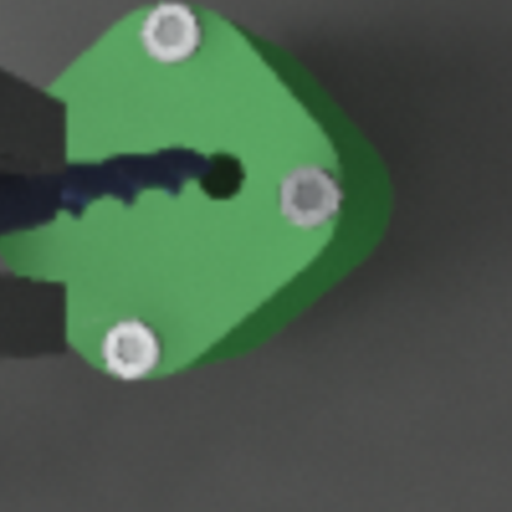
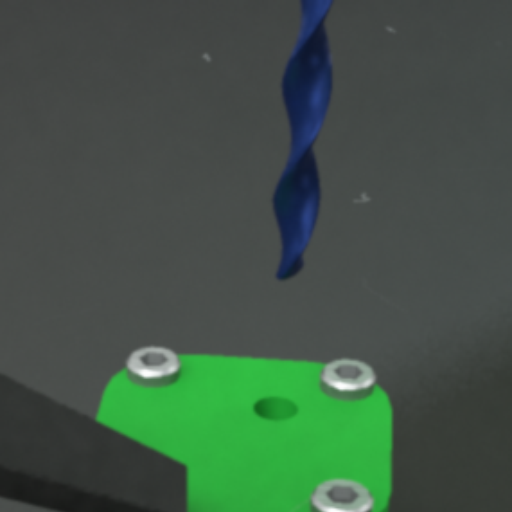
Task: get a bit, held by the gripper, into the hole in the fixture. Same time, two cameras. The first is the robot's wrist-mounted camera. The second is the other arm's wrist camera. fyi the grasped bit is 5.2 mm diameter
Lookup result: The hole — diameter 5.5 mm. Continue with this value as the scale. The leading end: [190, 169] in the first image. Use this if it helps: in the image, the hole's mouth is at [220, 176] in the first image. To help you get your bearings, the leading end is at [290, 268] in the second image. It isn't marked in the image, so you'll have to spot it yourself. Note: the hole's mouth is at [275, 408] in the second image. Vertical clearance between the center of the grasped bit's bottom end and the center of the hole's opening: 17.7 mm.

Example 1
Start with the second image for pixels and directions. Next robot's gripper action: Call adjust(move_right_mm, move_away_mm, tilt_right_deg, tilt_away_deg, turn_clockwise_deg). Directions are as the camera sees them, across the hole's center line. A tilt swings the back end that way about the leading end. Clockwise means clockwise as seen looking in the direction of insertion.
adjust(-0.5, -0.6, -1, 7, 0)
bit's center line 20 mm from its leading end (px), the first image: [121, 181]
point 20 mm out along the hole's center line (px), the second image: [286, 252]
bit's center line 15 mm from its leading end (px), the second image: [301, 144]
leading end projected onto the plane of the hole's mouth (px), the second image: [279, 406]
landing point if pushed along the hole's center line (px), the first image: [227, 175]
